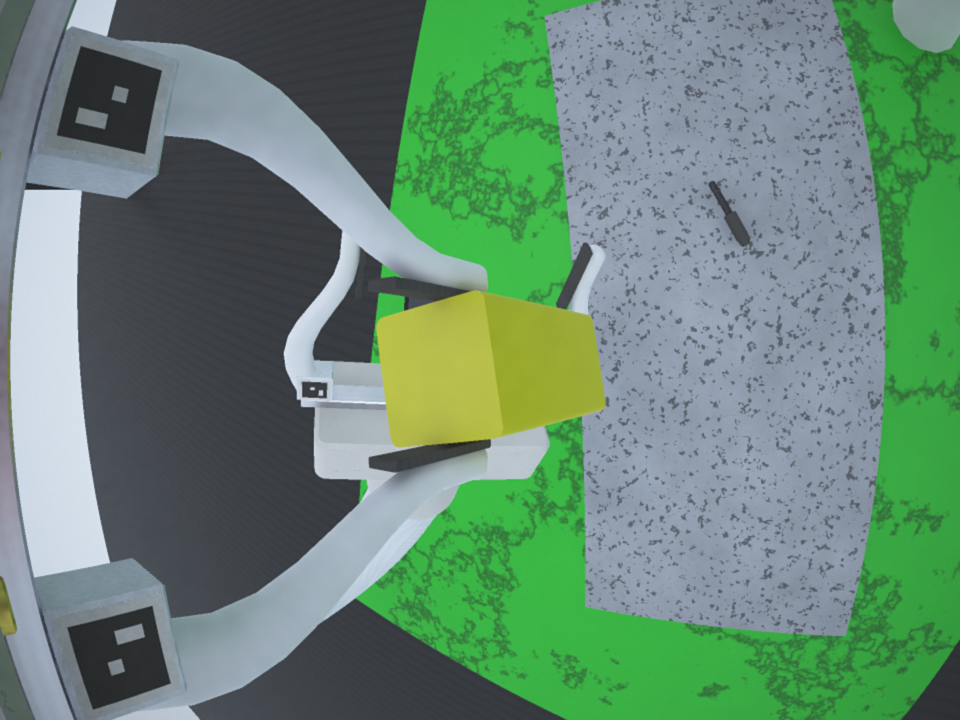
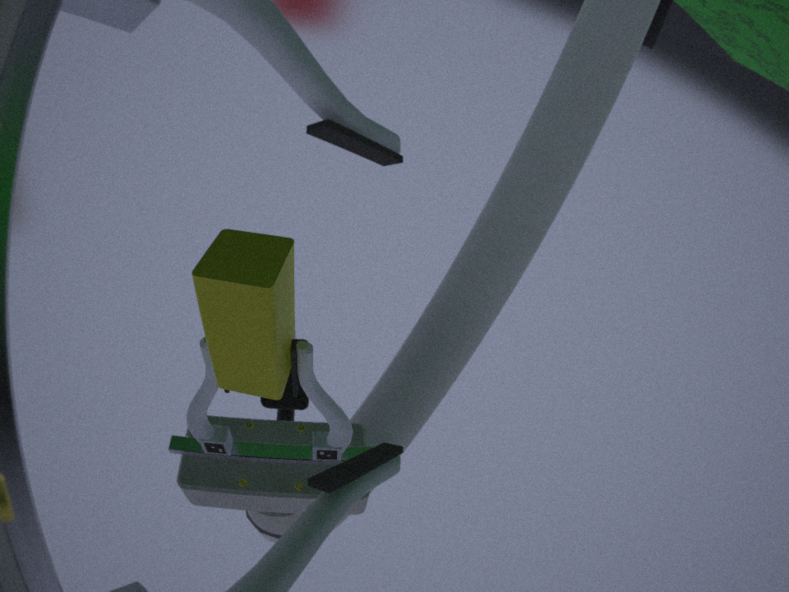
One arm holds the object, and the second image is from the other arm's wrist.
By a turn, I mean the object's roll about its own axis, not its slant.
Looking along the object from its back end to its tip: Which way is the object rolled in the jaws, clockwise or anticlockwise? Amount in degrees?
anticlockwise, 10 degrees
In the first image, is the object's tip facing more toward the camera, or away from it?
away
